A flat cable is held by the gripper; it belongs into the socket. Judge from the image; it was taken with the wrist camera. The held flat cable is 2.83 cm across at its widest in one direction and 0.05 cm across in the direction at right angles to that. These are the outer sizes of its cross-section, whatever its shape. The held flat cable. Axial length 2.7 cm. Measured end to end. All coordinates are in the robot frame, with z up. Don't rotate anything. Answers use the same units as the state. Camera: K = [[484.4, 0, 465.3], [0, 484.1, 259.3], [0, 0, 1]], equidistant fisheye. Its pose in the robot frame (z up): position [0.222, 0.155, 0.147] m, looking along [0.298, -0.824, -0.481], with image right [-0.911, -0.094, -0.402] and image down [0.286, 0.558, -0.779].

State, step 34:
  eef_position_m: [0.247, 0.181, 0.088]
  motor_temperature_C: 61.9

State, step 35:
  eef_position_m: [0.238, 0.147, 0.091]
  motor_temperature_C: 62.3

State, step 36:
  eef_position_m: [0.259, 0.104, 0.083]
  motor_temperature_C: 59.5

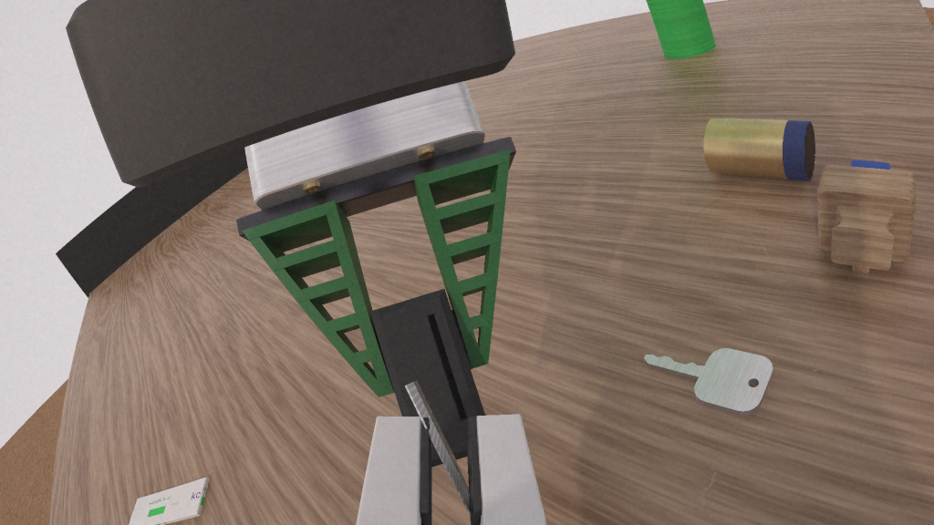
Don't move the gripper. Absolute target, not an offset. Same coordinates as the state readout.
[0.259, 0.104, 0.083]
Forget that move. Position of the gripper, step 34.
[0.247, 0.181, 0.088]
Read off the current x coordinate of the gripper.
0.259
